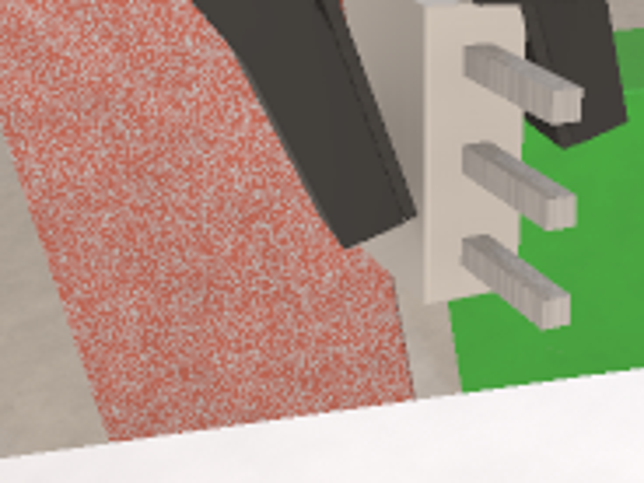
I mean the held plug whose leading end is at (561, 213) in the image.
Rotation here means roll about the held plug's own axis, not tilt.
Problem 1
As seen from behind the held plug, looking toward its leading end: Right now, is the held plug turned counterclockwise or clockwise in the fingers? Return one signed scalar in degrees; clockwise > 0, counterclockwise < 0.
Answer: -19

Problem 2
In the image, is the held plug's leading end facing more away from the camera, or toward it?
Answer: toward

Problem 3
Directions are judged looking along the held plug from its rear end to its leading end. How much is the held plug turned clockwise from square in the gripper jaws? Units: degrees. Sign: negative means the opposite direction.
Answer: -19

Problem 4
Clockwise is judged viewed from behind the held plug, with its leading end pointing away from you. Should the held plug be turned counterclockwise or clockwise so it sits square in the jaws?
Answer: clockwise
